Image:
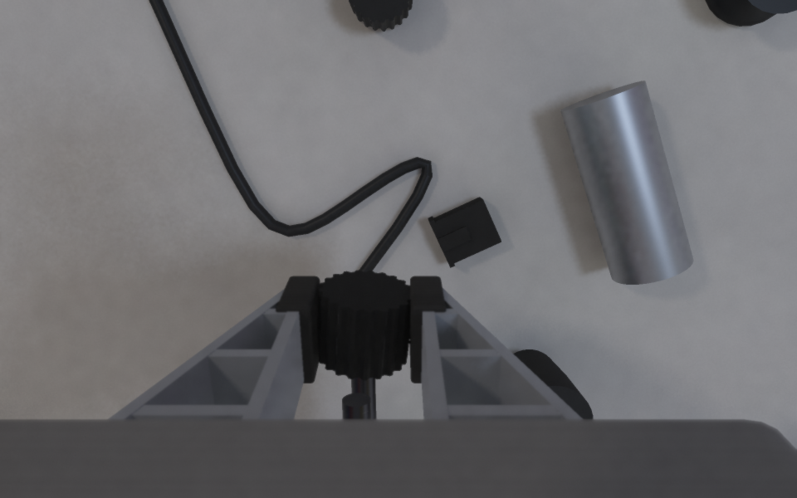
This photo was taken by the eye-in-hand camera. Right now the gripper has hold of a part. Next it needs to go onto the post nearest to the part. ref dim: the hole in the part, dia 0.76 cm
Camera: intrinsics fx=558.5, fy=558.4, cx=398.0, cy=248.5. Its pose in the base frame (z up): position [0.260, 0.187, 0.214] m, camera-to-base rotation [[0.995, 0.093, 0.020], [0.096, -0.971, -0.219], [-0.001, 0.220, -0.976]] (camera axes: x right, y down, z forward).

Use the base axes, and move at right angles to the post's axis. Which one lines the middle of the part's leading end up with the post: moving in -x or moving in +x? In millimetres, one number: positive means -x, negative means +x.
1.9

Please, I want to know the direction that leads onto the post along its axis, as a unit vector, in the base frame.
[0.11, -0.99, 0.00]

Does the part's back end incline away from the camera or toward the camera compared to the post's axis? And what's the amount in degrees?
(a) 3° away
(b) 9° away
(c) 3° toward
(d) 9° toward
d

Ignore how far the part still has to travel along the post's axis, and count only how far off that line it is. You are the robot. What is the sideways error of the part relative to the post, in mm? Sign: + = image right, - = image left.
+1.8 mm

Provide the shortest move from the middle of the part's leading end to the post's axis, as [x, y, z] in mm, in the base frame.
[-1.9, -0.2, -0.6]

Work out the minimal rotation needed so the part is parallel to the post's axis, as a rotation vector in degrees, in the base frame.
[-8, -1, 6]

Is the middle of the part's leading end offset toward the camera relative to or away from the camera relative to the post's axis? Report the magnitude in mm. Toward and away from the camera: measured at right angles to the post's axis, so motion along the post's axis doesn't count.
Toward, 0.8 mm

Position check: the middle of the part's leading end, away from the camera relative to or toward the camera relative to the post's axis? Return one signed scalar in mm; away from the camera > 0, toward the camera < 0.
-0.8

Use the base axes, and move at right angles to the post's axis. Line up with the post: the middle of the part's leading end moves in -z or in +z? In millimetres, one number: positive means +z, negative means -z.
-0.6

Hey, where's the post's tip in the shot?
[356, 399]

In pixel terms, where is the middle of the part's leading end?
[362, 353]

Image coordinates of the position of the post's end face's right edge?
[370, 398]

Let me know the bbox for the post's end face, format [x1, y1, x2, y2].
[341, 392, 370, 406]

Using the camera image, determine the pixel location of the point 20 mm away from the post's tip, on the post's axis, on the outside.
[353, 324]

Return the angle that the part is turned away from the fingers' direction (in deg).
90°

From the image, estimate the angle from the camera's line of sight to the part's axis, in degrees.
58°

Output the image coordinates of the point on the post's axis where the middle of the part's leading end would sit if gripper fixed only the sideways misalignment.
[354, 352]

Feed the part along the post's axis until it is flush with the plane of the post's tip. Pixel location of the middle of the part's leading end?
[363, 400]

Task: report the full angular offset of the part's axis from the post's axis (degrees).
10°
